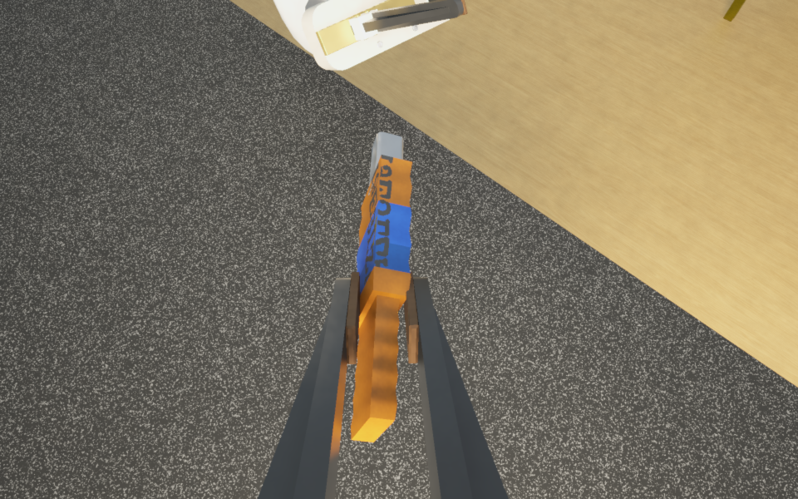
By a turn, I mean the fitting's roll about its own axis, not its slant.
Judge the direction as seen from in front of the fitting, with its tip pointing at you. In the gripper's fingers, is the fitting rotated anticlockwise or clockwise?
anticlockwise
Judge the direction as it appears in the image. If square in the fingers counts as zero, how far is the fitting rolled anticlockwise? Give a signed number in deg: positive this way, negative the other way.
-16
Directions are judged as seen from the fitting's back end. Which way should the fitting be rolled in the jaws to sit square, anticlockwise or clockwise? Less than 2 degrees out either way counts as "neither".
anticlockwise
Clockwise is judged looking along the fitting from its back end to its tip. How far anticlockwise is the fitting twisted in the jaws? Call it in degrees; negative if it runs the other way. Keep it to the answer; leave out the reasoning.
-16
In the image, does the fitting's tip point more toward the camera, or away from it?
away
